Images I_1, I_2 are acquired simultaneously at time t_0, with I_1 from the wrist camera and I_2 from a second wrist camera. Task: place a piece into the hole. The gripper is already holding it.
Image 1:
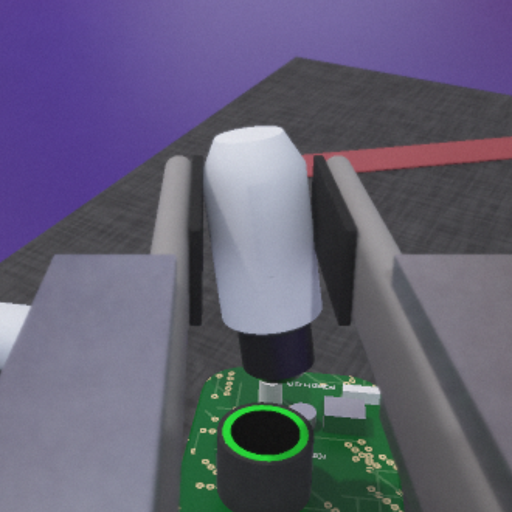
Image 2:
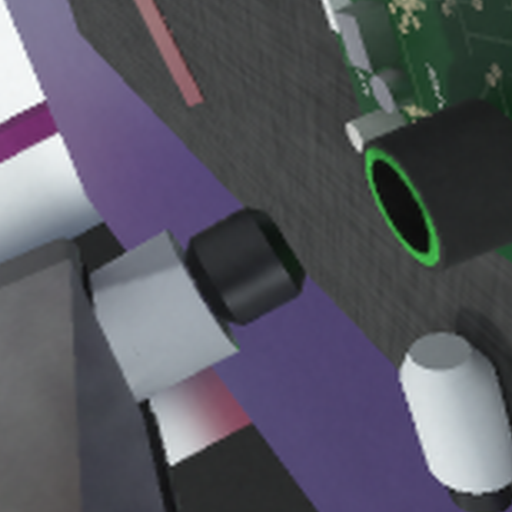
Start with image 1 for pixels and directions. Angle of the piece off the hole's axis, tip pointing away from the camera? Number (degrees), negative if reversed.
-4

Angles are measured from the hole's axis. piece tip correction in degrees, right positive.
-9

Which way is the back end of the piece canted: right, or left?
It's canted left.

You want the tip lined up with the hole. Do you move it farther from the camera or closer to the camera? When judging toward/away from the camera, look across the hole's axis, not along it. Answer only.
farther

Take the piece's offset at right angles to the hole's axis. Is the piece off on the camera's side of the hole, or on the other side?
the camera's side

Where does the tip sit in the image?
(279, 370)

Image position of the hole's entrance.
(265, 431)

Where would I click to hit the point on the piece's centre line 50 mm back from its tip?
(249, 141)

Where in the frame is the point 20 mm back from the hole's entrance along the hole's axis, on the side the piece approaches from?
(267, 354)

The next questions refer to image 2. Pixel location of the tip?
(286, 242)

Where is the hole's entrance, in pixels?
(399, 206)

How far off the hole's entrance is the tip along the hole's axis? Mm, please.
17.6 mm

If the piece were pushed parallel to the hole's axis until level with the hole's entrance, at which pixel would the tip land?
(401, 194)

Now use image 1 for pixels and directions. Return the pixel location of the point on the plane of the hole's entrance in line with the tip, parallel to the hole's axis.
(277, 438)
